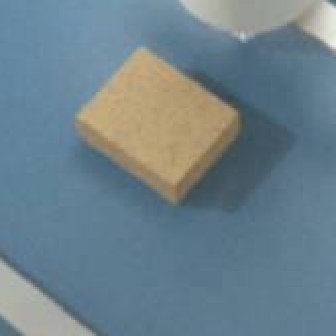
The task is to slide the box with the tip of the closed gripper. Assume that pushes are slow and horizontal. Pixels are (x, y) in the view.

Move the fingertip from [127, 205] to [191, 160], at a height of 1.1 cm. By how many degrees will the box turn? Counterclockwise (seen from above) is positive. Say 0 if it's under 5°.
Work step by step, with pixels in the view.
In the view, it goes mostly right.
The center of mass is at [158, 124].
The push's line passes below the center of mass.
Pushing right, below the center of mass, turns it counterclockwise.
Answer: 29
